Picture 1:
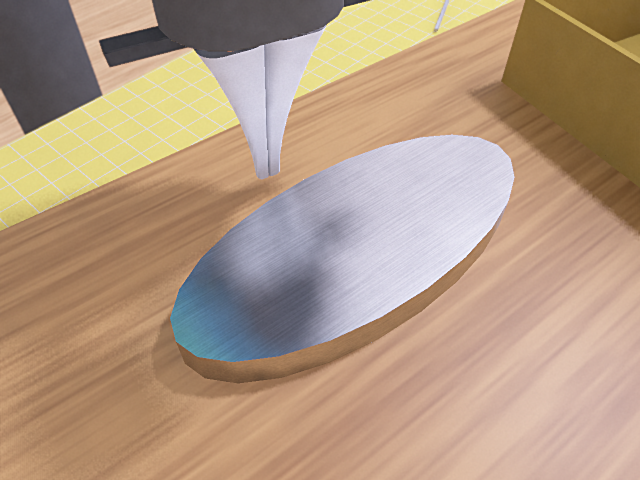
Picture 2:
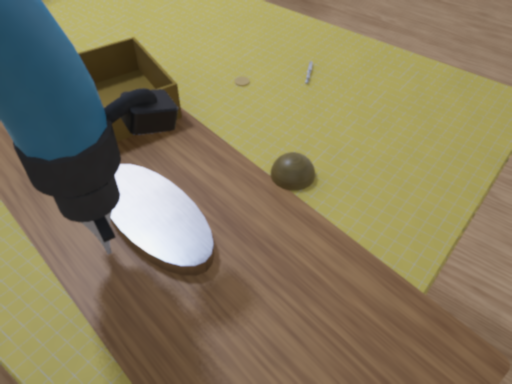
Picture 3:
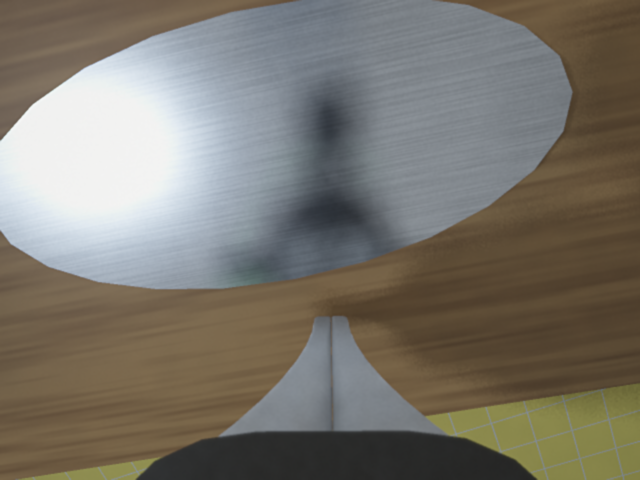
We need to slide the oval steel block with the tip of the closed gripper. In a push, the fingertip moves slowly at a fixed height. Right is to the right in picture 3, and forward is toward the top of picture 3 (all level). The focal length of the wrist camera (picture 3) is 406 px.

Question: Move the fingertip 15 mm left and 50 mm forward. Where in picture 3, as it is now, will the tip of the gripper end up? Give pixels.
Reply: [285, 182]

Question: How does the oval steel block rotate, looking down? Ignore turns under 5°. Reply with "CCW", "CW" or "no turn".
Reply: no turn
